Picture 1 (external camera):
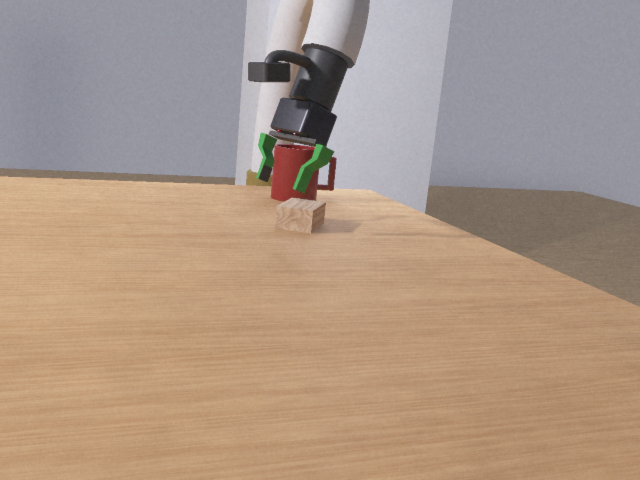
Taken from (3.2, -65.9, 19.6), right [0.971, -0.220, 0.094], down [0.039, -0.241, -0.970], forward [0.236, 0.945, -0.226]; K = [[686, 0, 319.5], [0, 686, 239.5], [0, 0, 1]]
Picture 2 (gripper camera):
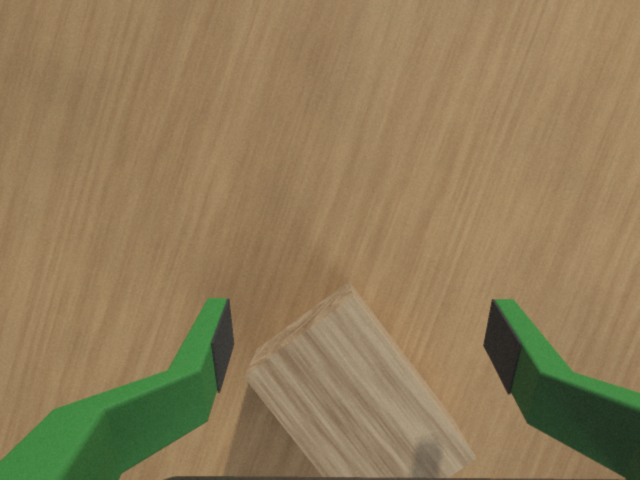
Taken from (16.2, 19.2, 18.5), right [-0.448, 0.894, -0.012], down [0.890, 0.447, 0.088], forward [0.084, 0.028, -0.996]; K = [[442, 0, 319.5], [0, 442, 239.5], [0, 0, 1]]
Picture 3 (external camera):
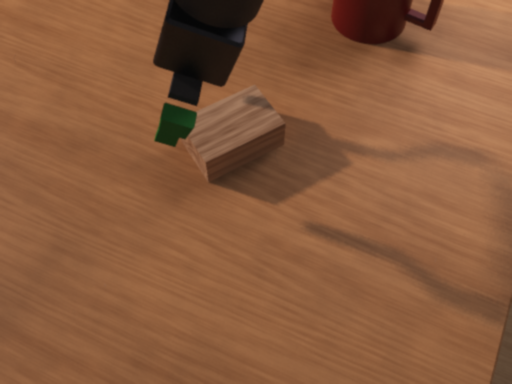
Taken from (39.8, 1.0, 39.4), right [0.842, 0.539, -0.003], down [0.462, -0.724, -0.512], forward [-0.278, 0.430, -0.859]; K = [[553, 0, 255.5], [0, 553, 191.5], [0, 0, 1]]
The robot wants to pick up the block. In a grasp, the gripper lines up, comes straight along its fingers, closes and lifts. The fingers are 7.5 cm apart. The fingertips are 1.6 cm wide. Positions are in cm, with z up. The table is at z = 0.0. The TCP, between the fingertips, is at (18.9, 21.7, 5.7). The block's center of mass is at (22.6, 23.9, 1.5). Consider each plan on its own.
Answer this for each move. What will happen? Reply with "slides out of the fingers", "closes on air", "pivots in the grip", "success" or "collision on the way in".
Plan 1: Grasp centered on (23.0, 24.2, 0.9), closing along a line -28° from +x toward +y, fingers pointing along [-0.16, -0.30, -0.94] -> success
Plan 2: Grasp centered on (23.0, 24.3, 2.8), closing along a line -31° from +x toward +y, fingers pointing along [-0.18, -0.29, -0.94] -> success
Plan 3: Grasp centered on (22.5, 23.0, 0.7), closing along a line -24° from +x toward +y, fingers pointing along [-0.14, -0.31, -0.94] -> success
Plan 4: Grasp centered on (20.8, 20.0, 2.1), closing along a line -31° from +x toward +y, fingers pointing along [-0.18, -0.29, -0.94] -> success
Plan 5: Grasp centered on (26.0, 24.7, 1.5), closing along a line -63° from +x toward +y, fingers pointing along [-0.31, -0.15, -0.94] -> slides out of the fingers
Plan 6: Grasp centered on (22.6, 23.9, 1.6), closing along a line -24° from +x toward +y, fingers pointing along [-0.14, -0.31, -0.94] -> success
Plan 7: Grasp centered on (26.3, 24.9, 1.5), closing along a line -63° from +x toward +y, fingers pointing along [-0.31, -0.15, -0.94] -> slides out of the fingers
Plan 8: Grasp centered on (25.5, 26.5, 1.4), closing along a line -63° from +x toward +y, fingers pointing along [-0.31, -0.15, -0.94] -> slides out of the fingers
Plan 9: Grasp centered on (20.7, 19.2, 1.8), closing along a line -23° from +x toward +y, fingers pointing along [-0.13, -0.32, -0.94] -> slides out of the fingers
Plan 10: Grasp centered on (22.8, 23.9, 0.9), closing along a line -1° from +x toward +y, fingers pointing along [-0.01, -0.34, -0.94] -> success
